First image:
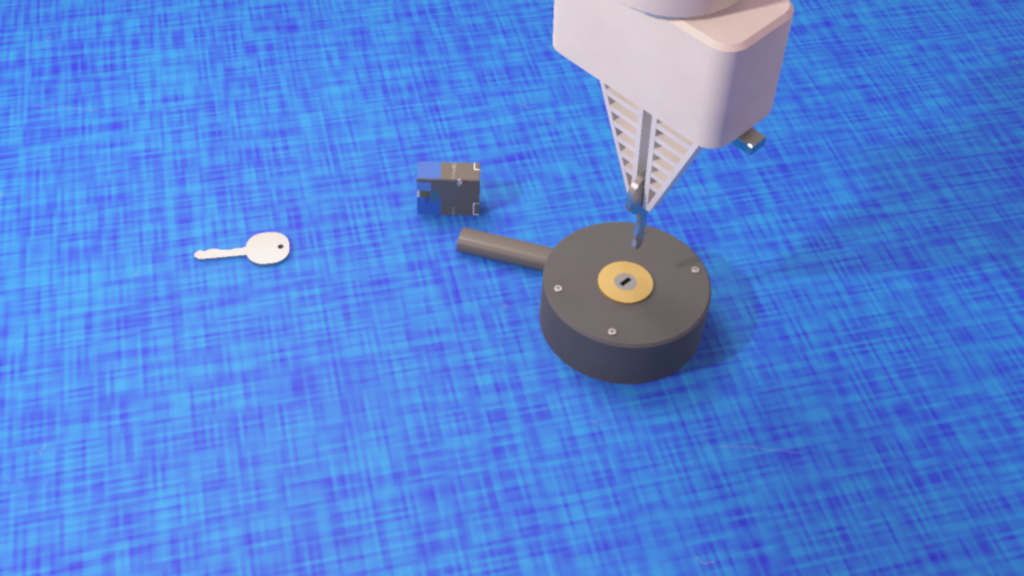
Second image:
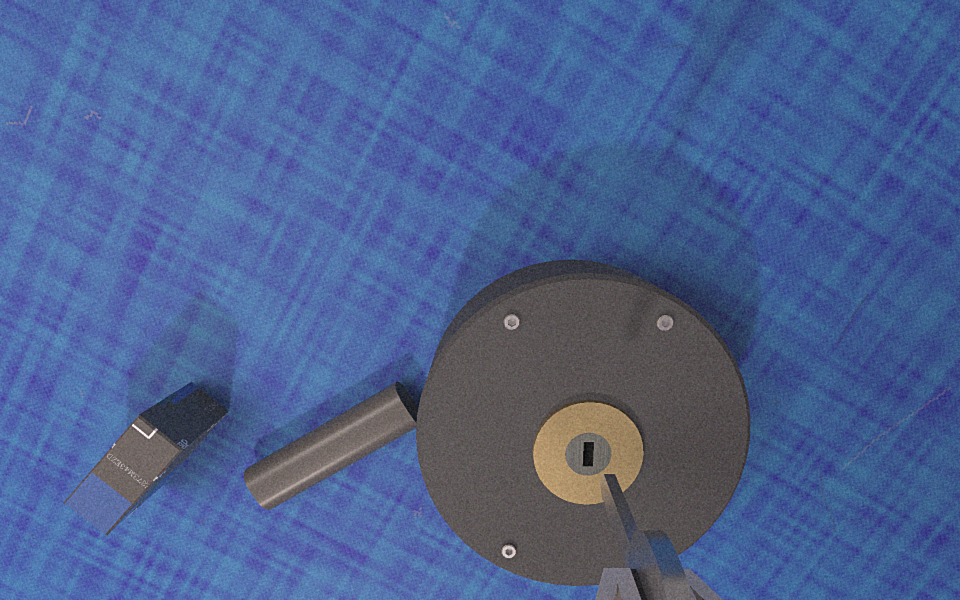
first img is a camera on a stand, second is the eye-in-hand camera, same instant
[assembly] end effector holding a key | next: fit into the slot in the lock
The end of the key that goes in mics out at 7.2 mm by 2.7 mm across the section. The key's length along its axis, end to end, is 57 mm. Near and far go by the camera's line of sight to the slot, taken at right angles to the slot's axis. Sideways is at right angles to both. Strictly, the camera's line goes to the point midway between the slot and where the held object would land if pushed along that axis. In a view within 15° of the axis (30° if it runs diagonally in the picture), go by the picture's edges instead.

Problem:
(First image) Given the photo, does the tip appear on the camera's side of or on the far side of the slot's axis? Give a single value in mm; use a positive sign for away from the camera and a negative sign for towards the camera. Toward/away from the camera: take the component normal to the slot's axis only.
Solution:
4

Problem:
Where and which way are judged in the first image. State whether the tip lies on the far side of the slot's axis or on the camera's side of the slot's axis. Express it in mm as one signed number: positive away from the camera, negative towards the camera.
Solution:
4

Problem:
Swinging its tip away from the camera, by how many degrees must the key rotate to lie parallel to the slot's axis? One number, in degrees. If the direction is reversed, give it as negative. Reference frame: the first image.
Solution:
-1

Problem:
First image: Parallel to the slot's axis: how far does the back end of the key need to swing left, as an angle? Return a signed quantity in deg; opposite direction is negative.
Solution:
-1
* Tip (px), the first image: x=636, y=247
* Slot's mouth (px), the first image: x=625, y=281
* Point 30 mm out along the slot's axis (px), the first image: x=631, y=245
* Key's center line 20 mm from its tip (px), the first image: x=640, y=222
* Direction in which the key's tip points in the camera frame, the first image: [-0.02, 0.66, 0.75]
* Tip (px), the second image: x=606, y=481
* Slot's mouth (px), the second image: x=588, y=454
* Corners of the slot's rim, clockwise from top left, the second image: x=583, y=441, x=594, y=442, x=593, y=466, x=582, y=466
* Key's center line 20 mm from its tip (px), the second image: x=624, y=530
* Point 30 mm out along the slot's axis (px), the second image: x=610, y=511
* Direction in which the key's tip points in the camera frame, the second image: [0.02, -0.21, 0.98]
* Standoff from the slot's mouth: 25 mm
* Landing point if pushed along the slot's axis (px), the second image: x=588, y=438
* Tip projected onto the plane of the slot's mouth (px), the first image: x=631, y=277
